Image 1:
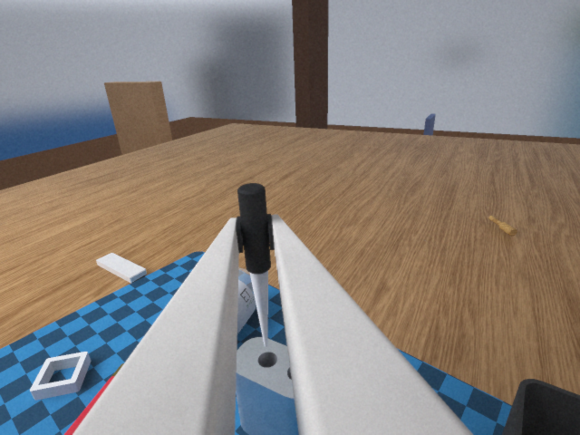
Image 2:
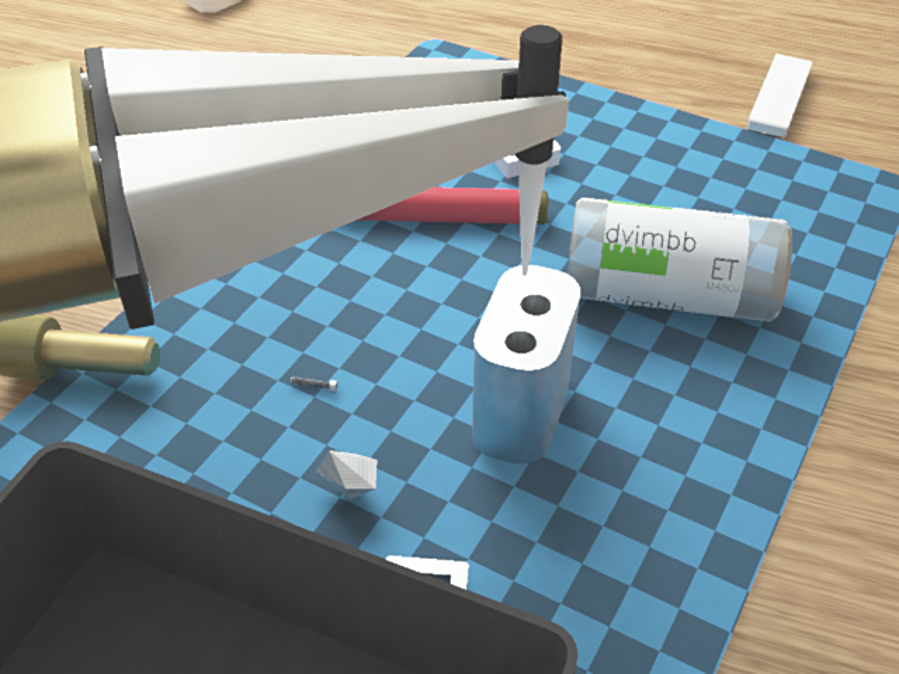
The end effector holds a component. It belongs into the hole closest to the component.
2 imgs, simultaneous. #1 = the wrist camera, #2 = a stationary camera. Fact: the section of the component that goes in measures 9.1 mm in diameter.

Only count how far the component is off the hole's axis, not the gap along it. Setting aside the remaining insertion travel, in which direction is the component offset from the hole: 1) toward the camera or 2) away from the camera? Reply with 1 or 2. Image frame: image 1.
1
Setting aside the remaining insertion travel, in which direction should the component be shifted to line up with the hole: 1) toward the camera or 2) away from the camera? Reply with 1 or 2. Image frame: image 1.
2
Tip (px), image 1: (266, 345)
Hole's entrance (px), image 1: (267, 359)
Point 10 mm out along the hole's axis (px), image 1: (266, 346)
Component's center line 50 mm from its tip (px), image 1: (258, 266)
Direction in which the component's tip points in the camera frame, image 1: [0.04, 0.90, 0.43]
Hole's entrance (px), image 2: (535, 304)
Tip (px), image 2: (524, 274)
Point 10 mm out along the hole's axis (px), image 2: (537, 283)
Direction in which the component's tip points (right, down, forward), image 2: [0.00, 0.69, 0.72]
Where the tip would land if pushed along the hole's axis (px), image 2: (522, 307)
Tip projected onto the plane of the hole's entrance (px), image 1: (268, 366)
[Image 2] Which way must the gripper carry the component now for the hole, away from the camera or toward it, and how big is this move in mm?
Away from the camera, 1.9 mm.
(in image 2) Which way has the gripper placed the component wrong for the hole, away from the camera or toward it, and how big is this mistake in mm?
Toward the camera, 1.9 mm.
